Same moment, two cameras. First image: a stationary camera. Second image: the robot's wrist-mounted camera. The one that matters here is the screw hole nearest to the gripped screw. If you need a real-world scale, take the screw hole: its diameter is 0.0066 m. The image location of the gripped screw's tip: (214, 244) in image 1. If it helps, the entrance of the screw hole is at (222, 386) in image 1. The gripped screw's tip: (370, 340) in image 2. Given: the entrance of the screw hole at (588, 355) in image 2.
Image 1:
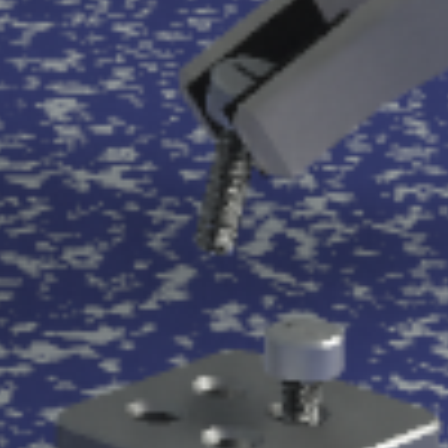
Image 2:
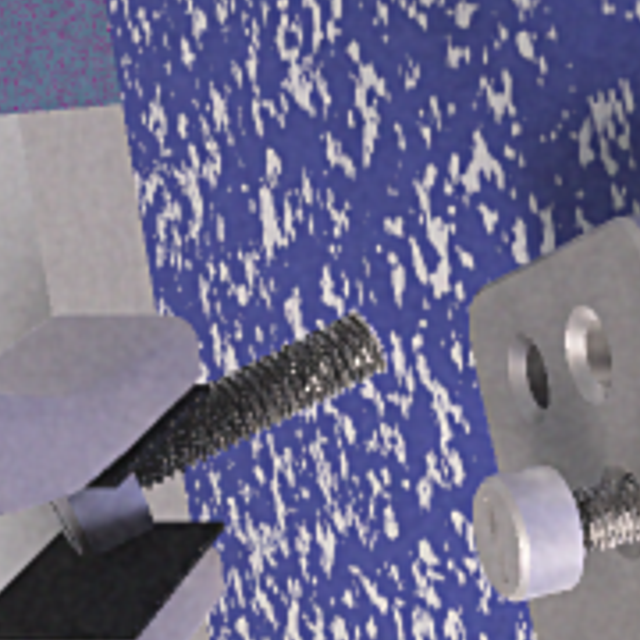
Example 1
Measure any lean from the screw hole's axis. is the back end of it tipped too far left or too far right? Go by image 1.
right

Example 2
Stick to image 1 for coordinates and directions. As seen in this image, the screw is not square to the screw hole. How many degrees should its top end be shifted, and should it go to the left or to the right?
9 degrees, to the left

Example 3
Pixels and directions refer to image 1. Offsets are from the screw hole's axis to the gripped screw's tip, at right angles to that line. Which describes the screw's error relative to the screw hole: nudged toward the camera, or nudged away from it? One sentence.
It's nudged away from the camera.

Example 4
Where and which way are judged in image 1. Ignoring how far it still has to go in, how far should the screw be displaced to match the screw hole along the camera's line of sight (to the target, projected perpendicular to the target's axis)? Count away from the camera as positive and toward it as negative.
-4.2 mm

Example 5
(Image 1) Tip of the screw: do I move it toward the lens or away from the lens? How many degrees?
Toward the lens, 15°

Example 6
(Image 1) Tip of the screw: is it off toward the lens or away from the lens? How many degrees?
Away from the lens, 15°
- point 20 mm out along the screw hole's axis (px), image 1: (229, 257)
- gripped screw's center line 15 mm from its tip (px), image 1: (233, 157)
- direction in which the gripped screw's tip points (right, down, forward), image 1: [-0.13, 0.74, 0.66]
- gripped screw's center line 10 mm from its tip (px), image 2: (264, 393)
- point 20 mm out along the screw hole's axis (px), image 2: (381, 392)
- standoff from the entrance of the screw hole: 20.6 mm
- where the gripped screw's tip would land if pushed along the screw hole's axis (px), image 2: (585, 305)
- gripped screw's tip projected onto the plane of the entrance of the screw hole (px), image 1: (207, 376)
